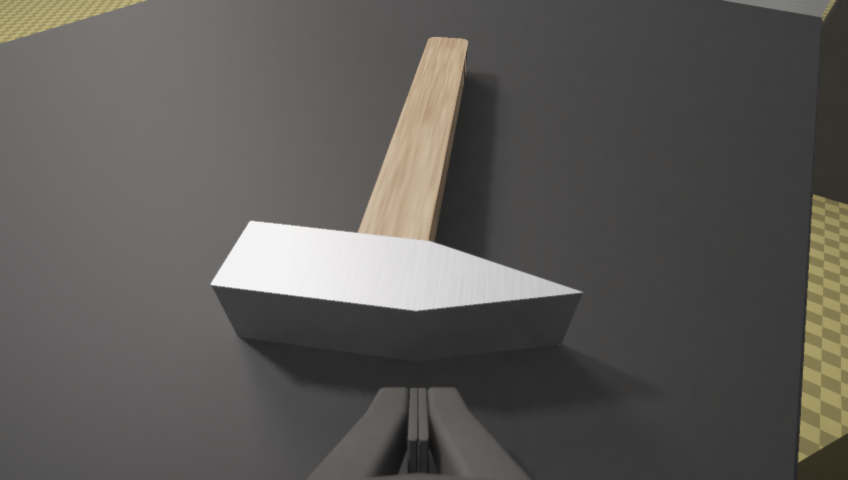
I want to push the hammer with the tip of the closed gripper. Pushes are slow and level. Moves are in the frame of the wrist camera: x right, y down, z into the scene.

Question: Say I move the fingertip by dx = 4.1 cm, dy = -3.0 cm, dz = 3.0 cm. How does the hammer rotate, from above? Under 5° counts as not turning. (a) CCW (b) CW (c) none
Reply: a

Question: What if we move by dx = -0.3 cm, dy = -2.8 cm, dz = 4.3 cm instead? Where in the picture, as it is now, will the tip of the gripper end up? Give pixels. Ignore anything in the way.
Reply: [412, 297]

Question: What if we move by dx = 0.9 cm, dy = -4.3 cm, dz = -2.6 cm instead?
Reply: [454, 273]

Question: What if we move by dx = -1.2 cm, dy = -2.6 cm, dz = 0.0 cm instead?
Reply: [379, 322]

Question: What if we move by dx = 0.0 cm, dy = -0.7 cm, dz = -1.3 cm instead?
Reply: [417, 396]
